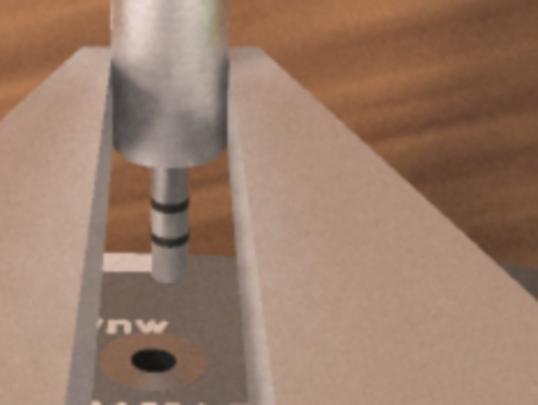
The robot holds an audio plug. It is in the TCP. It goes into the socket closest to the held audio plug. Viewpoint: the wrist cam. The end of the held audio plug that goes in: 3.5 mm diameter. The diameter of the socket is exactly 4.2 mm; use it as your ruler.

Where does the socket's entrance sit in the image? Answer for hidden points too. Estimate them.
(153, 361)
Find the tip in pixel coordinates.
(170, 277)
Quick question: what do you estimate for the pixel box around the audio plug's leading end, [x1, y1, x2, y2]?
[157, 271, 183, 284]
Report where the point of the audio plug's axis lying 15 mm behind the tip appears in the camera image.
(170, 132)
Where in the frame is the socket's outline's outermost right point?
(176, 362)
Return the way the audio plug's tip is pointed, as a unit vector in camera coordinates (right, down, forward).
[0.00, 0.94, 0.34]
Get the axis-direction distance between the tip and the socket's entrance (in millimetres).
5.3
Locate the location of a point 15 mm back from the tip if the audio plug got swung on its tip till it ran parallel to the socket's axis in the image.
(177, 128)
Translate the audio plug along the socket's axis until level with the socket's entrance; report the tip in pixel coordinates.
(167, 328)
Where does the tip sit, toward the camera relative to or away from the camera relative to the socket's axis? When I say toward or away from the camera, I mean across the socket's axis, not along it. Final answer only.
Away
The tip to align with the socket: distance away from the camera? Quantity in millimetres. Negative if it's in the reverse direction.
-5.9
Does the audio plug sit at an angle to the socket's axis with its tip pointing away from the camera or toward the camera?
Away
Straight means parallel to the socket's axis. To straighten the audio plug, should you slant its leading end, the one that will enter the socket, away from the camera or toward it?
toward
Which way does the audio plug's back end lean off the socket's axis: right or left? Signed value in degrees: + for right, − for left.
-3
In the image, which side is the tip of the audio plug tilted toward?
Right
